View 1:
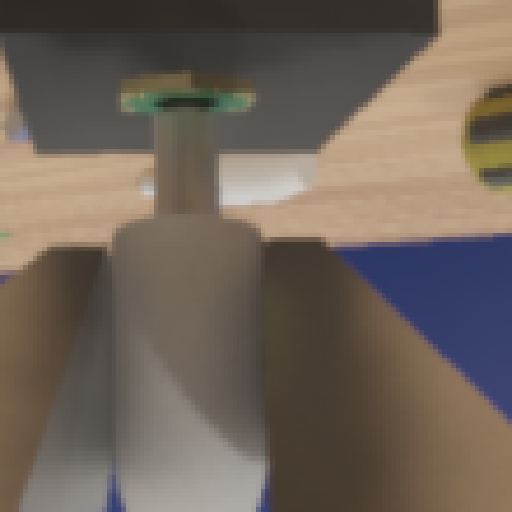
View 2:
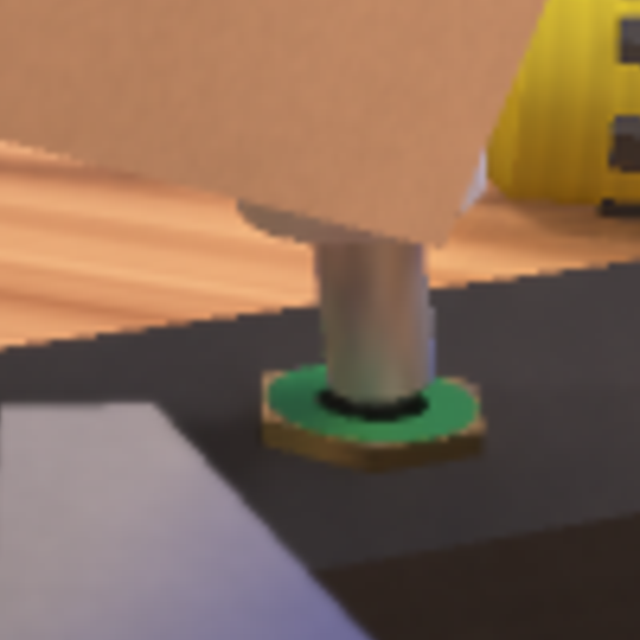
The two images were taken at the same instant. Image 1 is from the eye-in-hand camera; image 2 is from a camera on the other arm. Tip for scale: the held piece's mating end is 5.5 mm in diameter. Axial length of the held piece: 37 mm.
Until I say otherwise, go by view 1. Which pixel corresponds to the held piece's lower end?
x=186, y=110

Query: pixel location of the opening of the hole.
x=186, y=102

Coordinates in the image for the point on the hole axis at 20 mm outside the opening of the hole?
x=189, y=342

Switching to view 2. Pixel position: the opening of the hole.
x=371, y=402

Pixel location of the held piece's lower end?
x=383, y=389

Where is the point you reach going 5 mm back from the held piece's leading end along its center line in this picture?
x=373, y=300

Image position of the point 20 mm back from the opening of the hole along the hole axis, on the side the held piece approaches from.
x=401, y=11

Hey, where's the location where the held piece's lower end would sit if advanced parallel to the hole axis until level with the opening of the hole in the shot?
x=382, y=400

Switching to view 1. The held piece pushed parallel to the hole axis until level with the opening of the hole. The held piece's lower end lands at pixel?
x=186, y=104

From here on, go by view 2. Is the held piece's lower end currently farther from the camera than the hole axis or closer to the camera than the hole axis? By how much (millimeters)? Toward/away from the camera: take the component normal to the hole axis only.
0.4 mm farther

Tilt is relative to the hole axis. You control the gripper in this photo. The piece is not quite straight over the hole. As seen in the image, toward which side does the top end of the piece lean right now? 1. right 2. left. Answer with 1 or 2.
2

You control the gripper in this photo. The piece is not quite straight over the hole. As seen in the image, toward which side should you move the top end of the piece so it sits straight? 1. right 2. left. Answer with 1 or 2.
1

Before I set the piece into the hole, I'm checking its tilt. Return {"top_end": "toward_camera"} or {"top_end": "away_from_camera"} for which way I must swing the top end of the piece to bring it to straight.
{"top_end": "away_from_camera"}

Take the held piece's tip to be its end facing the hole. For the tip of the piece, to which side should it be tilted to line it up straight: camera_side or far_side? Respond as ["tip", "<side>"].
["tip", "camera_side"]
